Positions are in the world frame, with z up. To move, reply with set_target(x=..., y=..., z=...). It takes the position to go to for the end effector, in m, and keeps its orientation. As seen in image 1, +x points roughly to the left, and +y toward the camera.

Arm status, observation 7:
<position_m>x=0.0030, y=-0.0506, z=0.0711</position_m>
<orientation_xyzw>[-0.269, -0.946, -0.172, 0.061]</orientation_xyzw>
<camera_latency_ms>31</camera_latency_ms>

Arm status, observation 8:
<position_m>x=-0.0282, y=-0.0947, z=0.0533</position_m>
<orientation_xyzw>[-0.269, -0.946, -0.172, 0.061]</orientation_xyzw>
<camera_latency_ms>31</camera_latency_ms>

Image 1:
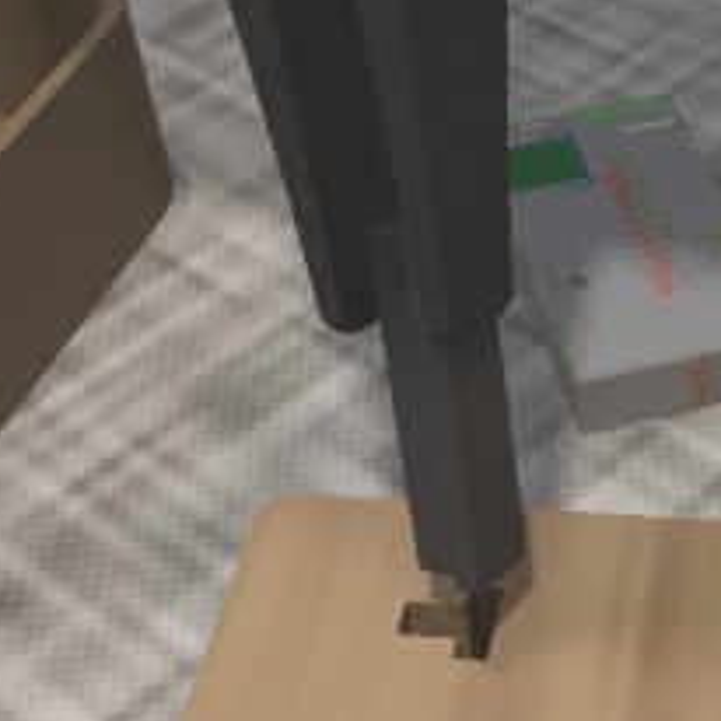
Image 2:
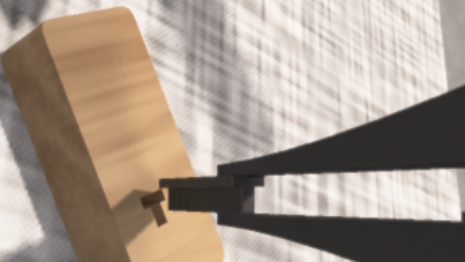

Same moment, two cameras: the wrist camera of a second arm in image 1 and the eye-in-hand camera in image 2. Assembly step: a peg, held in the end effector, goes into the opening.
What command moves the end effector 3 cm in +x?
set_target(x=0.0018, y=-0.0947, z=0.0533)

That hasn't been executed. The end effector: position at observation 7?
x=0.0030, y=-0.0506, z=0.0711

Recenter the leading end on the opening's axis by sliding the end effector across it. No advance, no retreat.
set_target(x=-0.0256, y=-0.0952, z=0.0533)
